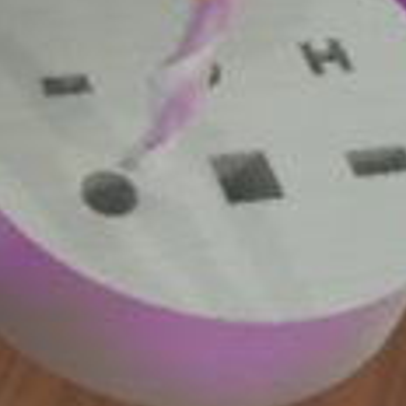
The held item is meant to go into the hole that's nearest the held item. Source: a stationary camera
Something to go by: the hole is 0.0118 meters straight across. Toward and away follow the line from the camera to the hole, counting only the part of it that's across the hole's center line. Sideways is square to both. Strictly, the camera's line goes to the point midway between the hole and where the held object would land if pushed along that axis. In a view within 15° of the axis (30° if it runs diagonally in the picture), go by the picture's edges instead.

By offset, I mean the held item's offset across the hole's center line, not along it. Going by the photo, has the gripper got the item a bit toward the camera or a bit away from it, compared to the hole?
A bit away from the camera, 5.5 mm.
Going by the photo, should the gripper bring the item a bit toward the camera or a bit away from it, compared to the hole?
A bit toward the camera, 5.5 mm.
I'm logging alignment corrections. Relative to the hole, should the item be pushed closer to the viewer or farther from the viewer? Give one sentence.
It should be pushed closer to the viewer.
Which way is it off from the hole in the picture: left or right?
Right
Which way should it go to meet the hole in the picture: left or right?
Left
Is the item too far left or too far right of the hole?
right
